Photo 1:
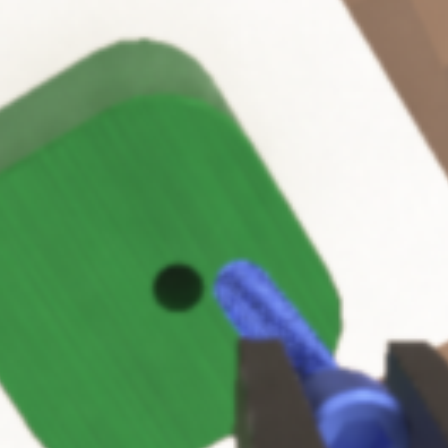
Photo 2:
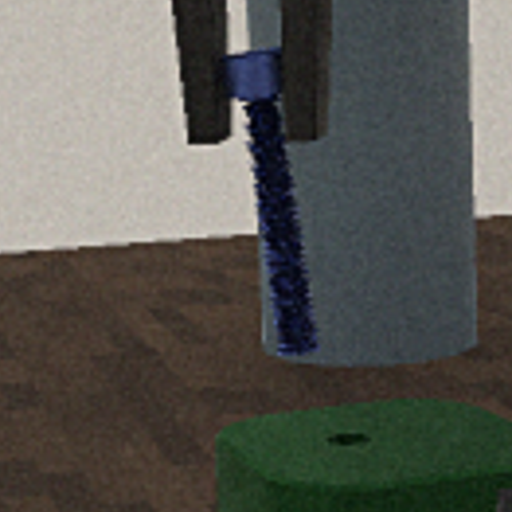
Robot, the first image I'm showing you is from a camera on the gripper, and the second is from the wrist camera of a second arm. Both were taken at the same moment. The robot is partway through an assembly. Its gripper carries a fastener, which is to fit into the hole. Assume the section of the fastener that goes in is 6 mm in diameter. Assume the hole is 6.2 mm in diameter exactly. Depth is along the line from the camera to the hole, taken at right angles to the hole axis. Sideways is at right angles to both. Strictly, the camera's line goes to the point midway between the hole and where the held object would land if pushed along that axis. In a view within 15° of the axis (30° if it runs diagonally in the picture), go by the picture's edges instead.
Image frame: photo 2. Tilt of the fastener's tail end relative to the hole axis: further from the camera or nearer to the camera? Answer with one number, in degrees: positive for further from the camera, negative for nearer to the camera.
1
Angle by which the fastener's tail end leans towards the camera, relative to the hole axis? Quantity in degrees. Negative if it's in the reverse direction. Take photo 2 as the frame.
-1
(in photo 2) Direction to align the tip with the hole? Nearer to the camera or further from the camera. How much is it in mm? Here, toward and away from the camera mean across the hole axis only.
3.8 mm further
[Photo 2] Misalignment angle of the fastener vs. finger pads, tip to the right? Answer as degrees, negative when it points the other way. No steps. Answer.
7
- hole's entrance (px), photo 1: (178, 288)
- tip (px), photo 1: (240, 285)
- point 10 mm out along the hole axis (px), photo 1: (186, 316)
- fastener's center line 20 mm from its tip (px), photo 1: (290, 352)
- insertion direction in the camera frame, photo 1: [0.07, -0.22, 0.97]
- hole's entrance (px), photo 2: (348, 439)
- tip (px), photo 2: (299, 351)
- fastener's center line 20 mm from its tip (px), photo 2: (277, 206)
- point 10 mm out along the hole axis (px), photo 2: (345, 368)
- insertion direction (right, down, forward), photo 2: [0.05, 0.99, 0.13]
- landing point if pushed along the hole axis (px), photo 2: (303, 447)
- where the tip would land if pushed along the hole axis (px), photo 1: (225, 249)
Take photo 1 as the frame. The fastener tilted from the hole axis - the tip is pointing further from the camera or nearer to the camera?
nearer
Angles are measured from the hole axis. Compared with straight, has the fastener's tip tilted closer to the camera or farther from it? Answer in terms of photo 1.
Closer to the camera.
